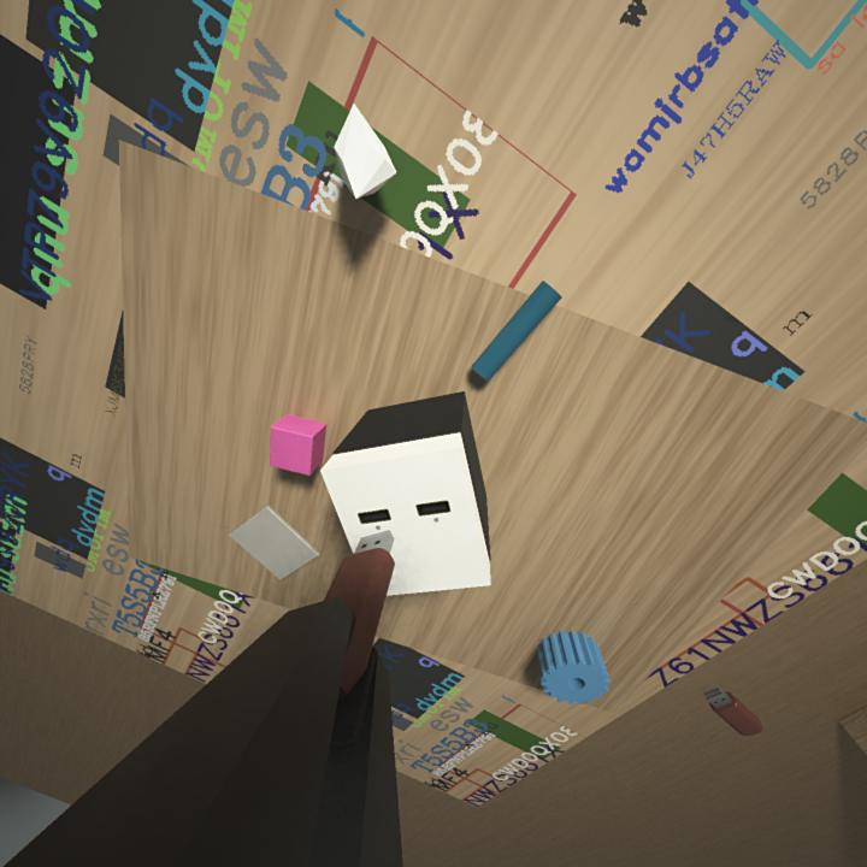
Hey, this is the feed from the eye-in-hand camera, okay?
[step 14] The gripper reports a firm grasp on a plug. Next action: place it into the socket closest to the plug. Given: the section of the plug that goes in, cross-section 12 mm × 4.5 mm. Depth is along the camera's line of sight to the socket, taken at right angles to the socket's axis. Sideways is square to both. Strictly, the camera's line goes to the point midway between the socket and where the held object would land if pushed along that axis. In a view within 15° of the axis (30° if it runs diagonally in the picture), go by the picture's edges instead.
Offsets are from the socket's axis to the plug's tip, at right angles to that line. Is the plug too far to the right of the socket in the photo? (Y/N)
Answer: Y

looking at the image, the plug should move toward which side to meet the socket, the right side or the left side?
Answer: the left side

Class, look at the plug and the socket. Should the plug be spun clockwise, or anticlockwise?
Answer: clockwise

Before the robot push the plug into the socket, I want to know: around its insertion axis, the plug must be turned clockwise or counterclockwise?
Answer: Clockwise

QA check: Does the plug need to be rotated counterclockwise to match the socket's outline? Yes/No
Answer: No
